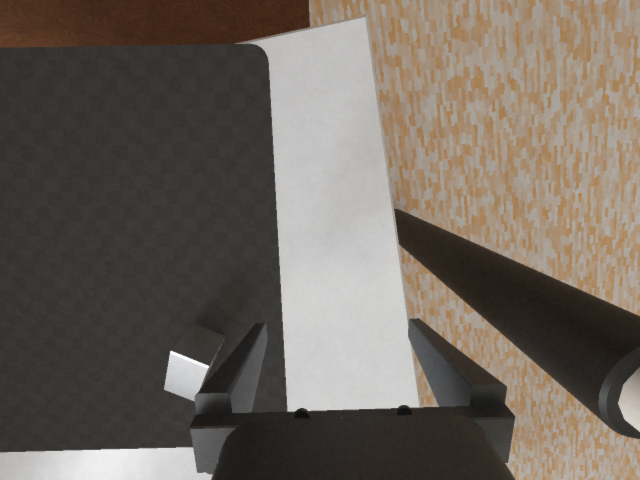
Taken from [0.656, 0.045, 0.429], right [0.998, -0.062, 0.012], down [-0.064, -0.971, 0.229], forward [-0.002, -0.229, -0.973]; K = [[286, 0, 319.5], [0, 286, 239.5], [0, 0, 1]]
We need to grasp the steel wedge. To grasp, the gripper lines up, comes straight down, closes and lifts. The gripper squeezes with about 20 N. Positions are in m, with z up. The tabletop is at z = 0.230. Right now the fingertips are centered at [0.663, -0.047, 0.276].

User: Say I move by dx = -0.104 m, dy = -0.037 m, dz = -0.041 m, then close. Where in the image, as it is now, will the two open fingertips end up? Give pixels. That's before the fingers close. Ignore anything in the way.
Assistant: [145, 354] and [255, 351]

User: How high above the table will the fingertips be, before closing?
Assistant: 0.005 m

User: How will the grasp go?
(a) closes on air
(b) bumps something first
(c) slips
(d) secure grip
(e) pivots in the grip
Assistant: d
